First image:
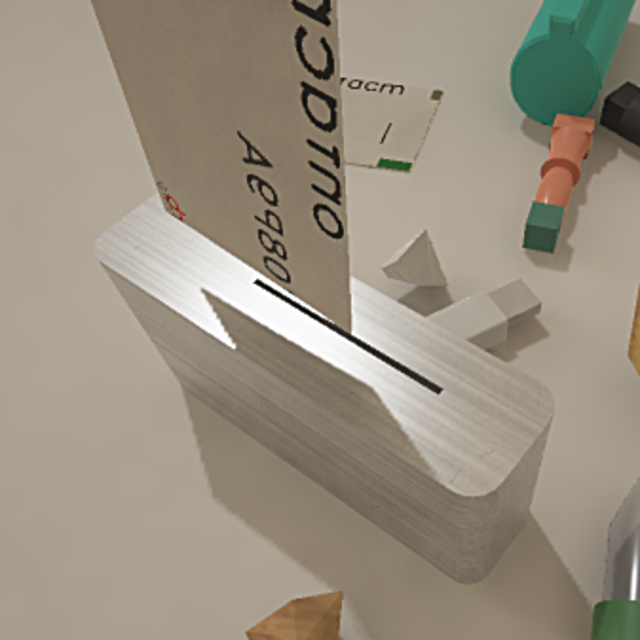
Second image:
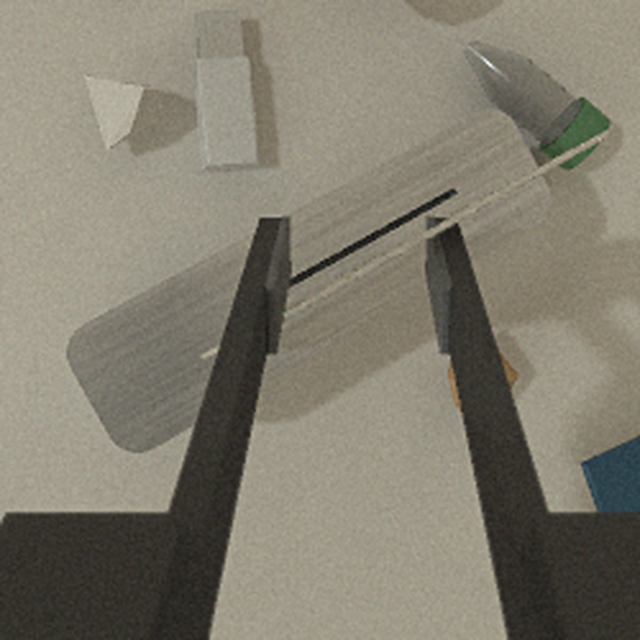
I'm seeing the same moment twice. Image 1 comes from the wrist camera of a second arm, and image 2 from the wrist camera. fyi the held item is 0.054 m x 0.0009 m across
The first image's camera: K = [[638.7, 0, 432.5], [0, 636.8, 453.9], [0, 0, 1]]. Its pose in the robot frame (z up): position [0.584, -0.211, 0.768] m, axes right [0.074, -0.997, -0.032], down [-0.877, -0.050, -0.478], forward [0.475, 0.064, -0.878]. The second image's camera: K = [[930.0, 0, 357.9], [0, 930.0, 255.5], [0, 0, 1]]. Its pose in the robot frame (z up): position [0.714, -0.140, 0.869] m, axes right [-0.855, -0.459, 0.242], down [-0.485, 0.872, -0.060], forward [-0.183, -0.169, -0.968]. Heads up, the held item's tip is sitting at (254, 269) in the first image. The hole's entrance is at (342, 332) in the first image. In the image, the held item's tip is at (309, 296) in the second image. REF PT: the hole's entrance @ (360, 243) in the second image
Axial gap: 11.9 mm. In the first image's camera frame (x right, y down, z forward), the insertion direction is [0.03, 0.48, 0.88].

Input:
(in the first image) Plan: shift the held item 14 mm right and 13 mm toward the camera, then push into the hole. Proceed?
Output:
Not yet. Swing the held item's rear end 6° left, pivoting on its tip. Then make that move, and guide it straight in.

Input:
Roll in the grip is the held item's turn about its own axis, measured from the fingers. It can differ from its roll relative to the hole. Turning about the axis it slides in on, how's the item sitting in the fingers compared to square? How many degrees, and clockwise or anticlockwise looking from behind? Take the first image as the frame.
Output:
31 degrees anticlockwise

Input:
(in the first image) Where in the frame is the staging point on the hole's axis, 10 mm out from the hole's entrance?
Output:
(334, 302)

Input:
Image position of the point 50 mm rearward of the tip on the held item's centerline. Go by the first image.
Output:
(198, 17)

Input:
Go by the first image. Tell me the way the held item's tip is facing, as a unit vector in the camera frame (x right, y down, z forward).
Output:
[-0.08, 0.48, 0.87]

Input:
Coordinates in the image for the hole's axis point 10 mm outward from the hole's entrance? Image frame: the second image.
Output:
(371, 240)

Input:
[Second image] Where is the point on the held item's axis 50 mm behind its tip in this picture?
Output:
(377, 260)

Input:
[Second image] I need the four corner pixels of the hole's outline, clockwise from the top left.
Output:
(259, 295), (452, 188), (456, 195), (263, 303)

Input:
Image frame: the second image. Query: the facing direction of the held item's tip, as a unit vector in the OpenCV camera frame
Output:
[-0.28, 0.16, 0.95]

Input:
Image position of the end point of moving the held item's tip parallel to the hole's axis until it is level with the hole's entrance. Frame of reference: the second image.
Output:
(299, 297)

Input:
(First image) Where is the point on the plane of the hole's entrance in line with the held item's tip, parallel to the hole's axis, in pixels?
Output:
(269, 306)

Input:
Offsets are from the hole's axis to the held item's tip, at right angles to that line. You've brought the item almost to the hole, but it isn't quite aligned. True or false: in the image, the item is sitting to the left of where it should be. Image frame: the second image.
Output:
True

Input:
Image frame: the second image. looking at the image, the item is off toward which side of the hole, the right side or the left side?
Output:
the left side
